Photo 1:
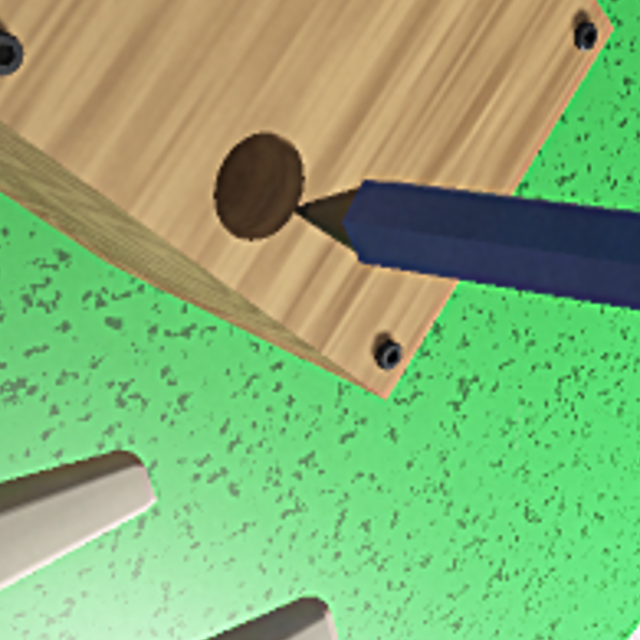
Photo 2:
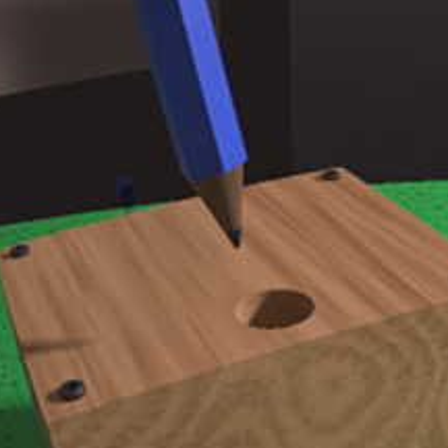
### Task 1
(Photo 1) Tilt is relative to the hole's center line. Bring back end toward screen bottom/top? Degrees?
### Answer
Toward screen bottom, 10°
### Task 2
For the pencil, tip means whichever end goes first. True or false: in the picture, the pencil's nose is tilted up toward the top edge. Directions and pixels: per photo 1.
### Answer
False
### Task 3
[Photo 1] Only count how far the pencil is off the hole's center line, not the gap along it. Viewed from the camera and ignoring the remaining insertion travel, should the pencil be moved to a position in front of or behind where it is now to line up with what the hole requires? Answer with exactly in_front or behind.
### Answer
behind
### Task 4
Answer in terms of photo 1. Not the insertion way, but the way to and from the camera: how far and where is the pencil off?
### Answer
7 mm too close to the camera
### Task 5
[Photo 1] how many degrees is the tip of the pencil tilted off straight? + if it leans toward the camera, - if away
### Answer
-7°
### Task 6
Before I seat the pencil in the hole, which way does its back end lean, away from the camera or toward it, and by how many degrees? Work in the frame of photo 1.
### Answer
Toward the camera, by 7 degrees.
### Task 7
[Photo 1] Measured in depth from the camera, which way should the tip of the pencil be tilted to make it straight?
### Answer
Toward the camera
